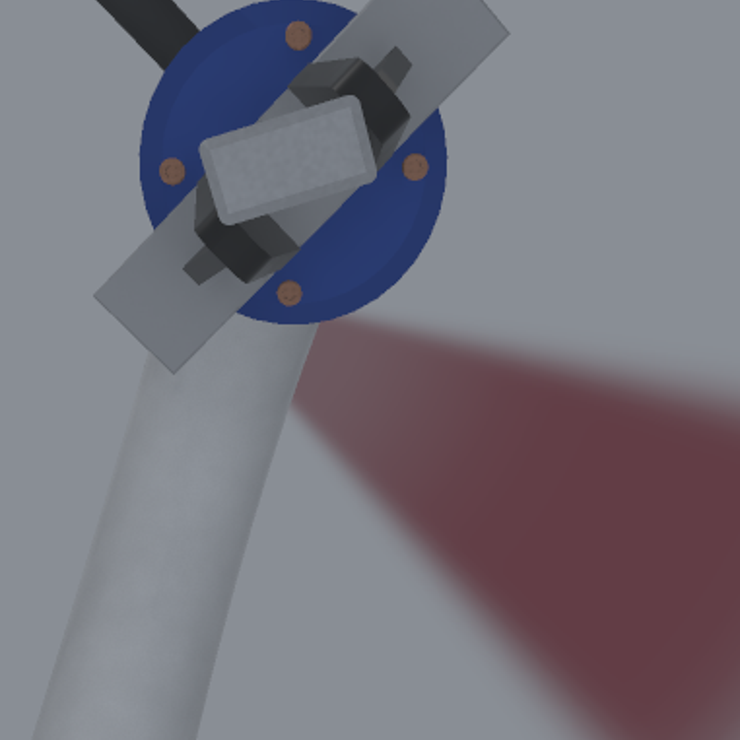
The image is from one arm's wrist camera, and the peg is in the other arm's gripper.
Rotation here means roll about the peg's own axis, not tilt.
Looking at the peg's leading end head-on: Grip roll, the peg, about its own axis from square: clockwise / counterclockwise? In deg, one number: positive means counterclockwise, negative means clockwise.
-28.3
